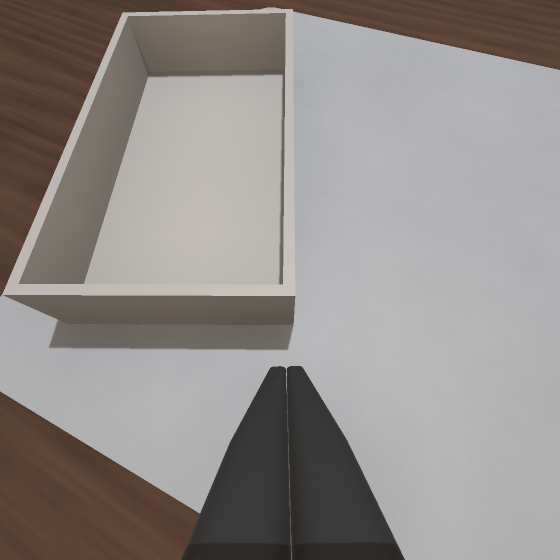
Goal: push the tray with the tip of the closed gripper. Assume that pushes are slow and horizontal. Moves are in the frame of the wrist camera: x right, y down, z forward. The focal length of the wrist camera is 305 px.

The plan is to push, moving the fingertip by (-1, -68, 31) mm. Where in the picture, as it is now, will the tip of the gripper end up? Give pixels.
(282, 211)

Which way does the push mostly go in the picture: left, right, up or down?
up

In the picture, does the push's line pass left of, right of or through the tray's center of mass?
Right of it

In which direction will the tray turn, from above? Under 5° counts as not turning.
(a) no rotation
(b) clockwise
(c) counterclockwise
c

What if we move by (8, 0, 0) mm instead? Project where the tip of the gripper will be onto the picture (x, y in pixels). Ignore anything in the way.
(309, 382)

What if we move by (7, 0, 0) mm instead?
(306, 382)

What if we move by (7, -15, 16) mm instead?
(303, 332)

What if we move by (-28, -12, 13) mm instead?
(215, 342)
